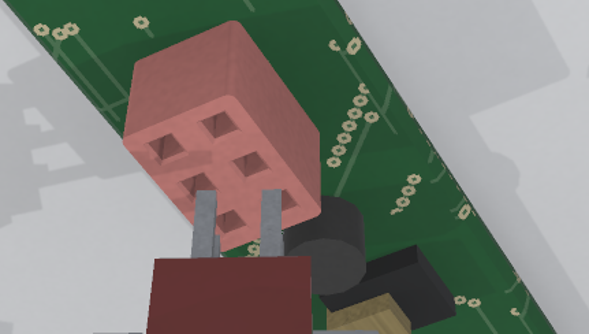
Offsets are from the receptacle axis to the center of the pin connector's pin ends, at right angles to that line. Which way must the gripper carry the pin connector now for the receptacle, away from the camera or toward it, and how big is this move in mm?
Toward the camera, 0.9 mm.
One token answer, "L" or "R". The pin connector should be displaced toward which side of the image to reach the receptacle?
L
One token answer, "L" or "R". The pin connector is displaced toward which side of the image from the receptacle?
R
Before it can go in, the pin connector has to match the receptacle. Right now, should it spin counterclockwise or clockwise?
counterclockwise
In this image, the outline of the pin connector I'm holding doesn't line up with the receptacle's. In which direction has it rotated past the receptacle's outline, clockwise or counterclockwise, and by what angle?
Clockwise, 27°.
